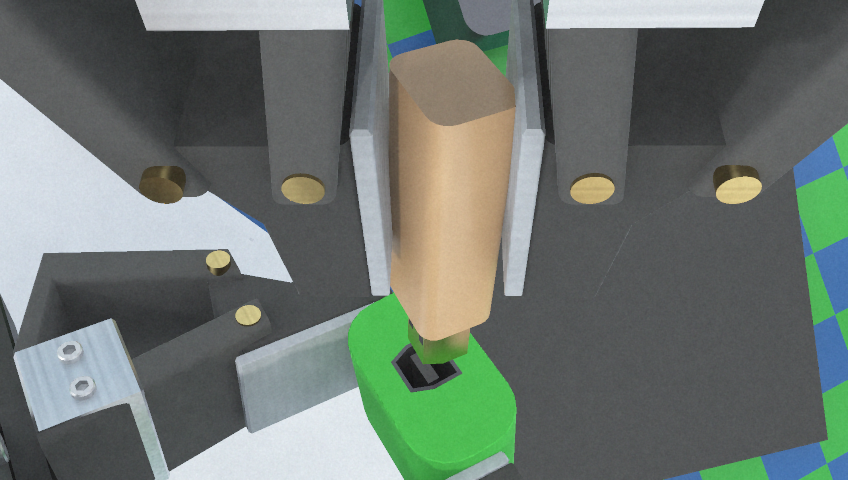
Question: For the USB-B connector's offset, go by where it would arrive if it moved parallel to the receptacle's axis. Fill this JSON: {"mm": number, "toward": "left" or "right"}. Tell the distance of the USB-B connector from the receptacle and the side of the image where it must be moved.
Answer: {"mm": 2, "toward": "left"}

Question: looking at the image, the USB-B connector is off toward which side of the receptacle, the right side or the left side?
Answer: the right side

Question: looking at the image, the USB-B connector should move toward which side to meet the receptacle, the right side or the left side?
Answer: the left side

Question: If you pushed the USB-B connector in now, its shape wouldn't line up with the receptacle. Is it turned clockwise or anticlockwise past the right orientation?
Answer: It's turned clockwise past it.

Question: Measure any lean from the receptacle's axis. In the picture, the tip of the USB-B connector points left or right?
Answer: left

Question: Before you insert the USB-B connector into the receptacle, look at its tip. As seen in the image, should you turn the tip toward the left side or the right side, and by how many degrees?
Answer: The right side, 5 degrees

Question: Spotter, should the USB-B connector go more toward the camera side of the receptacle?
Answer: No

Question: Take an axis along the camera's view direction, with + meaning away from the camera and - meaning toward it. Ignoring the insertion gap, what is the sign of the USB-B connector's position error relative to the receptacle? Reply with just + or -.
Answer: -

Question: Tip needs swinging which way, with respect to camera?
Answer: Away from the camera.

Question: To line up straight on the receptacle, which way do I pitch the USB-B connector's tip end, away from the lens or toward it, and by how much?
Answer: Away from the lens, 2°
